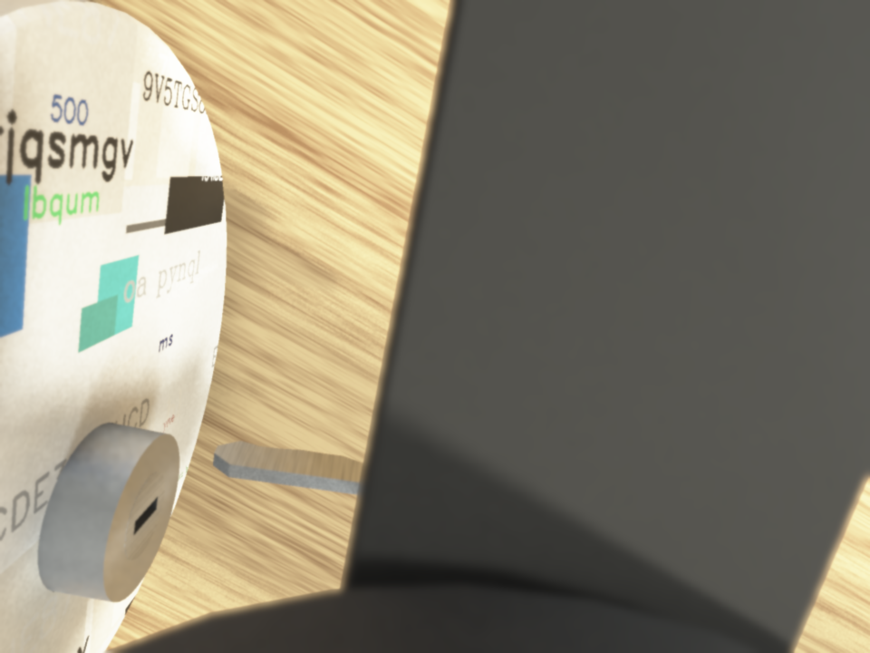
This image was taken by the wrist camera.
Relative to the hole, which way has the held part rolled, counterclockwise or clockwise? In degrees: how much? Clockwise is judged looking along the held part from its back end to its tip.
Counterclockwise, 3°
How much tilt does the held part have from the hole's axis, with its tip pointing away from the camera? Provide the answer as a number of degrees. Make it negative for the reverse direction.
-5
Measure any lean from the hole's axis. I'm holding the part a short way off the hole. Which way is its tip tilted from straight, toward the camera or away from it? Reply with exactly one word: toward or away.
toward
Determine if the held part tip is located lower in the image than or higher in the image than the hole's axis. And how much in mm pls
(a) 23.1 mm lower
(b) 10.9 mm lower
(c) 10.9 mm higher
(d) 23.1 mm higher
c
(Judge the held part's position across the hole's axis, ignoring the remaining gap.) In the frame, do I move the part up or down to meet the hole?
down
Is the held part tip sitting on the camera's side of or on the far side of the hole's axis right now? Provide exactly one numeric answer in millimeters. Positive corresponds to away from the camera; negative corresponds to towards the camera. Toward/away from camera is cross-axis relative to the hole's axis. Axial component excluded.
-6.9
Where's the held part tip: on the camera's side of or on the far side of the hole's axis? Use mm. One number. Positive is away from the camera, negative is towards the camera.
-6.9
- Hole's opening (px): (145, 515)
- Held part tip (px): (215, 455)
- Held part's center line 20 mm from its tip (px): (342, 473)
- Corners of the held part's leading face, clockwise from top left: (217, 445), (216, 457), (212, 465), (214, 452)
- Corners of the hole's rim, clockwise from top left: (157, 495), (156, 509), (133, 536), (134, 521)
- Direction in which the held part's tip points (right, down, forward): [-0.98, -0.17, -0.13]
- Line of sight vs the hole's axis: 72°
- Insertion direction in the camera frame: [-0.98, -0.20, -0.02]
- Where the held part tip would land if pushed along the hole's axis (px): (152, 443)
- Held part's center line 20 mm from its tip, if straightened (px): (341, 479)
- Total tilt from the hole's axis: 6°
